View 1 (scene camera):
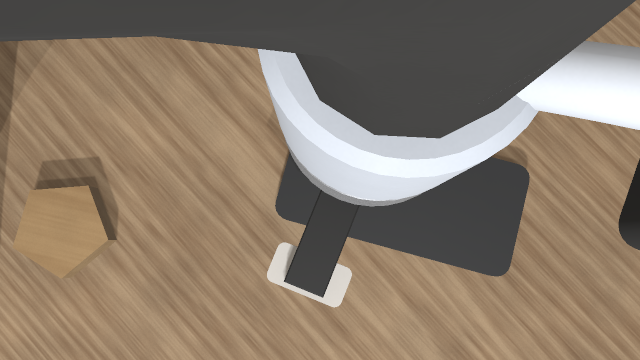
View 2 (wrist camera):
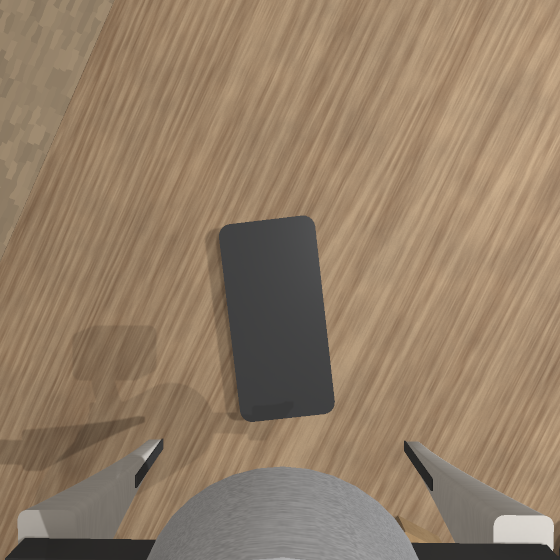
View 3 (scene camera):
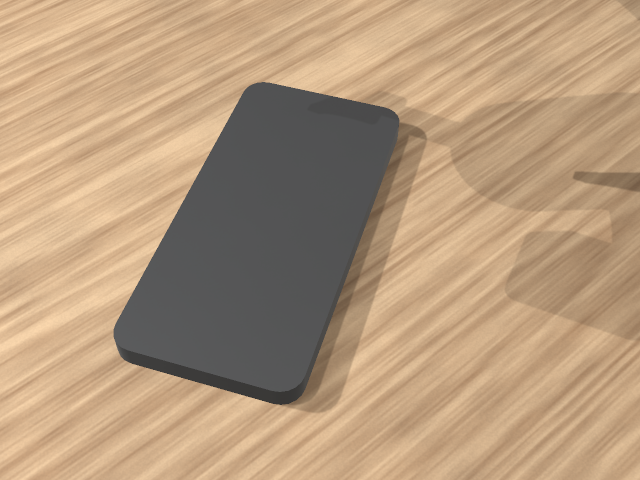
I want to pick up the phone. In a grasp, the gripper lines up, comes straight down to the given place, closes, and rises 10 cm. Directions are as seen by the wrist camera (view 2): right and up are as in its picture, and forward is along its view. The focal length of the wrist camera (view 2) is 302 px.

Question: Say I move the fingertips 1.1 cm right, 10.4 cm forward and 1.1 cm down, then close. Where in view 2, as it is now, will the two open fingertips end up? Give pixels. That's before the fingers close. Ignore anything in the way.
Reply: [232, 383] and [361, 383]

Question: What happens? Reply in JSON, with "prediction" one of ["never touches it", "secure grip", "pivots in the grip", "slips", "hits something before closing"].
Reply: {"prediction": "secure grip"}

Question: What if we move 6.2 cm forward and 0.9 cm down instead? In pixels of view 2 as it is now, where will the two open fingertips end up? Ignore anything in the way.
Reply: [202, 402] and [361, 403]
